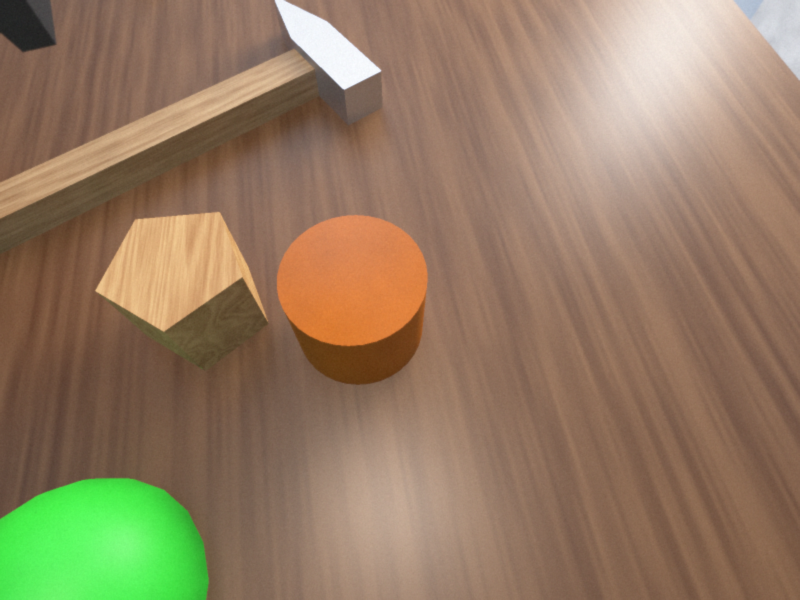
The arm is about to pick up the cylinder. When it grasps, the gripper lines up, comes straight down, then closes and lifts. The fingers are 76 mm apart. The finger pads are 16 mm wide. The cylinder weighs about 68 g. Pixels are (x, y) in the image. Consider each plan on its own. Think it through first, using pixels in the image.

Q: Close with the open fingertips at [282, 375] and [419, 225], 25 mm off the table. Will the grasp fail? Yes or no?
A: Way in: clear.
The fingers overlap it by 14 mm from their tips.
Width at the pads: 48 mm
Once gripped, the pads press on it head-on.
Weight: about 68 g
Center of mass: [356, 302], 1 mm horizontally from the middle of where it's gripped
The pads can hold that.
Answer: No

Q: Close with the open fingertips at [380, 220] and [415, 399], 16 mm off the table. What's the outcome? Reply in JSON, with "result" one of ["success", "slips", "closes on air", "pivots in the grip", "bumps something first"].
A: Way in: clear.
The fingers overlap it by 23 mm from their tips.
Width at the pads: 47 mm
Once gripped, the pads press on it about 15° from head-on.
Weight: about 68 g
Center of mass: [356, 302], 15 mm horizontally from the middle of where it's gripped
The pads can hold that.
Answer: {"result": "success"}
